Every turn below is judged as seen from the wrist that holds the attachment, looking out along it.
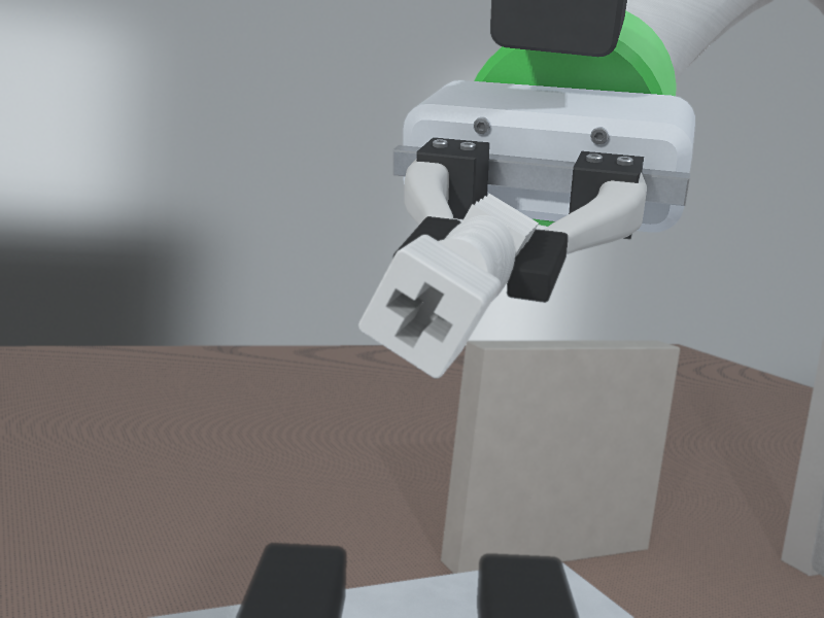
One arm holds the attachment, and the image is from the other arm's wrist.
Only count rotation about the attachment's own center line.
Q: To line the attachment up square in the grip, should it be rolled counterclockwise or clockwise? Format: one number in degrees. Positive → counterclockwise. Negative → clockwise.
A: -25
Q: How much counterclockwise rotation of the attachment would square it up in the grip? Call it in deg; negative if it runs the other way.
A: -25
